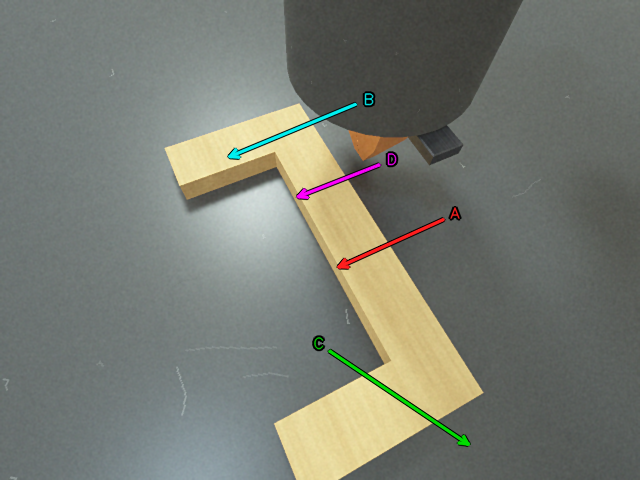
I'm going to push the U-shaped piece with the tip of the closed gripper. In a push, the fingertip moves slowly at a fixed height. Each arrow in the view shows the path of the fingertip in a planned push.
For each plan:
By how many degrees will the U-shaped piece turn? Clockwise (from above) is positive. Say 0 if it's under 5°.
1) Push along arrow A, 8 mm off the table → 8
